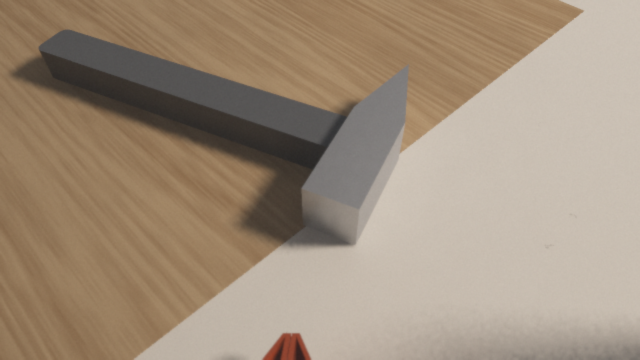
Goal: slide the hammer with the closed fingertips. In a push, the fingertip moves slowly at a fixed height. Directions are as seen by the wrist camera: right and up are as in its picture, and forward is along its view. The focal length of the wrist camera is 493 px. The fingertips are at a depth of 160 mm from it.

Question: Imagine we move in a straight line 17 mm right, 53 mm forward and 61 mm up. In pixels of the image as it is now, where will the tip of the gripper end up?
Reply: (338, 164)

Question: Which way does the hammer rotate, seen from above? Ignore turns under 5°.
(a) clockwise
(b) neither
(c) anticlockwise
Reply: b
